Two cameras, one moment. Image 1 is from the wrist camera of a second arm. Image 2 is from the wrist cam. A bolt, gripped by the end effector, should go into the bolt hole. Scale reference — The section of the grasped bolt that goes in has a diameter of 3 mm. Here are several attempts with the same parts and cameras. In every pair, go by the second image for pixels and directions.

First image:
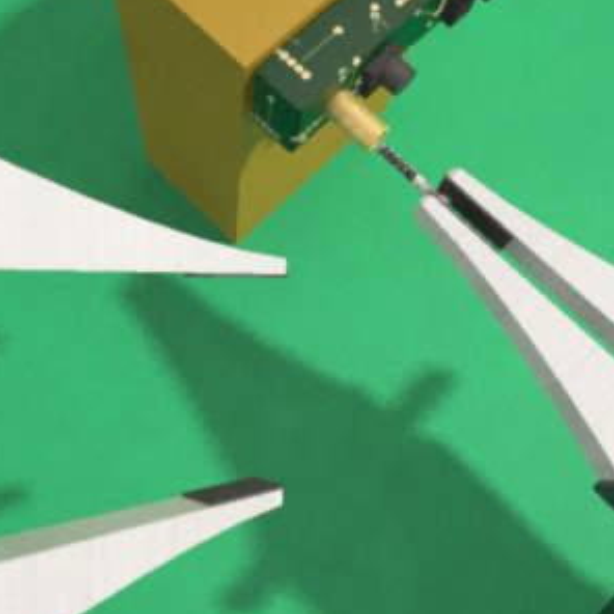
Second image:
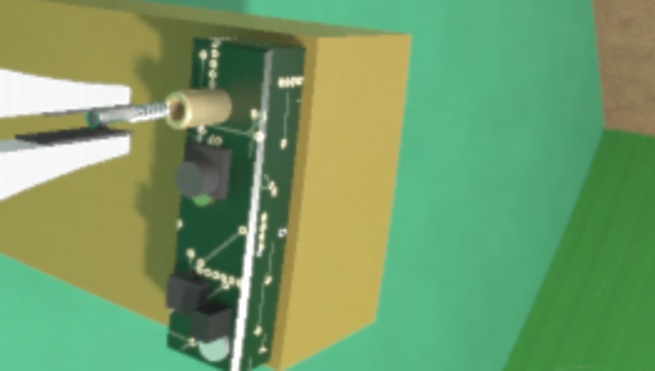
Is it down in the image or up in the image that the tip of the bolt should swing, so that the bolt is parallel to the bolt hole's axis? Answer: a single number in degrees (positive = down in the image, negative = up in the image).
0

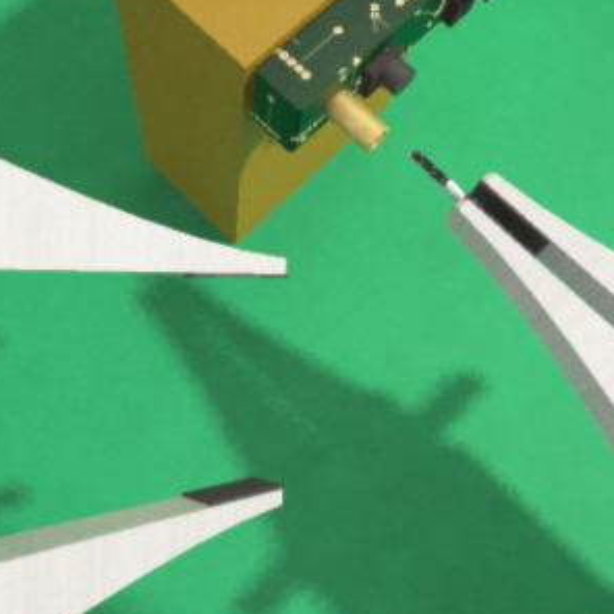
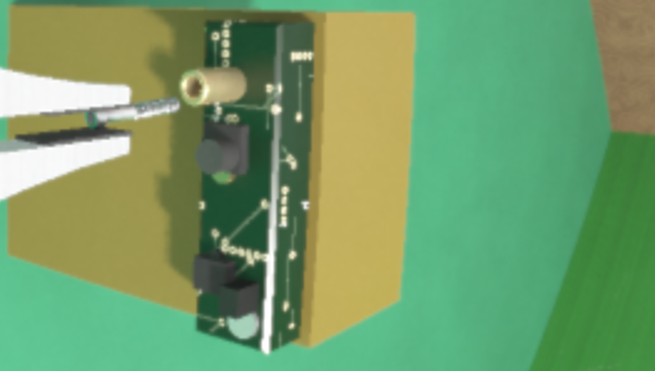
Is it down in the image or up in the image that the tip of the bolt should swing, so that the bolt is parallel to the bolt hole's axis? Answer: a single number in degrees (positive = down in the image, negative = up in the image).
2

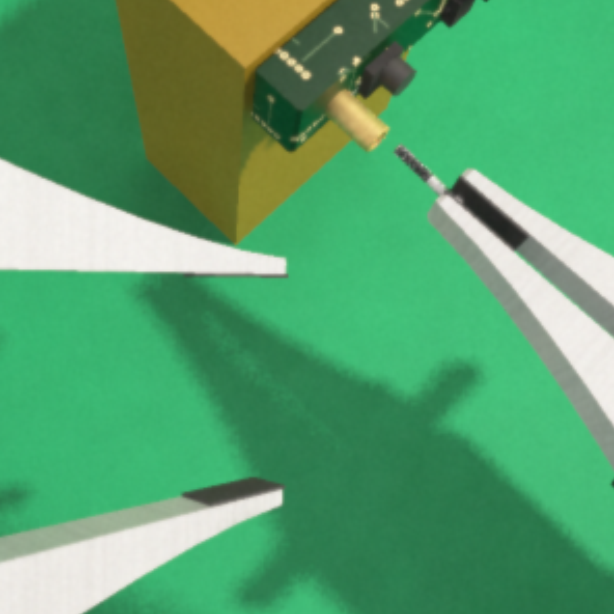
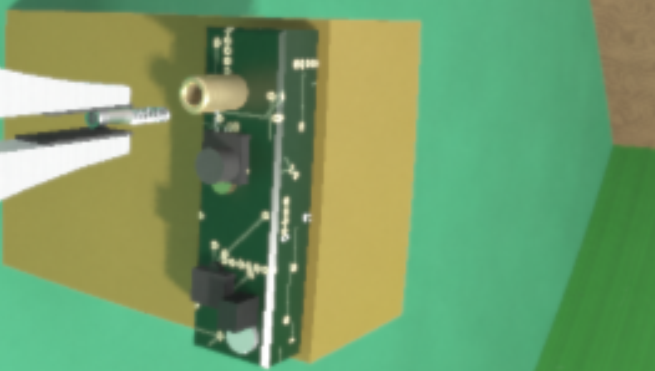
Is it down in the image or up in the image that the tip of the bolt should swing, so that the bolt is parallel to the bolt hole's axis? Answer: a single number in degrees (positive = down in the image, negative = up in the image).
-2

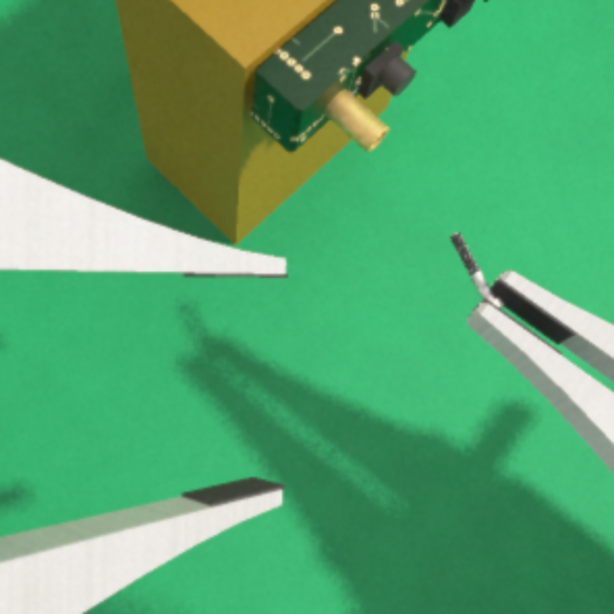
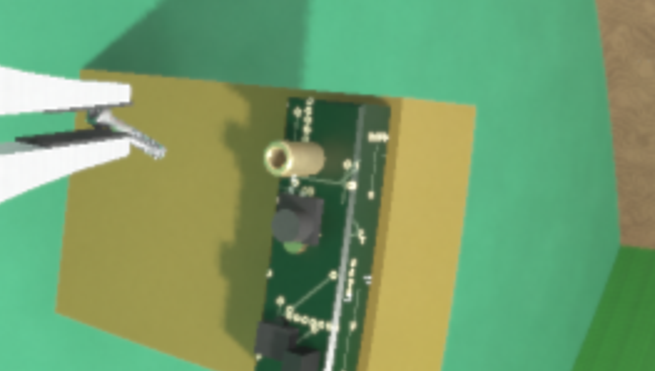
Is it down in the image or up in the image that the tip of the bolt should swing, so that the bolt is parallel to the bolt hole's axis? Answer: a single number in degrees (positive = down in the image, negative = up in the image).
-20

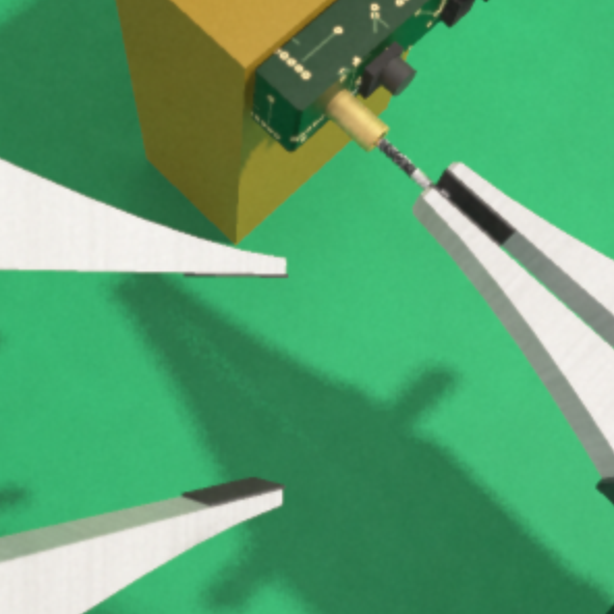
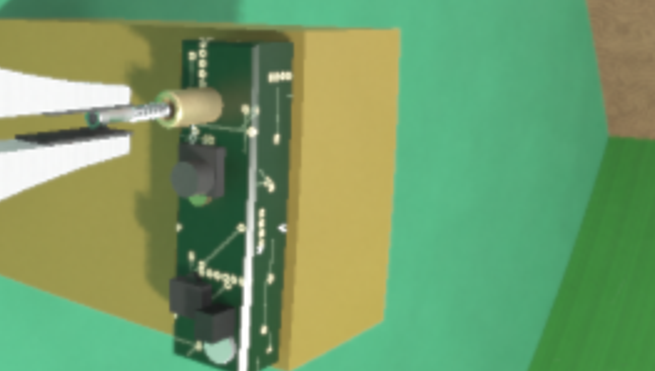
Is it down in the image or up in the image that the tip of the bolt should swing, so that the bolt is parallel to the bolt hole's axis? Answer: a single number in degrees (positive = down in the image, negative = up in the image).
0
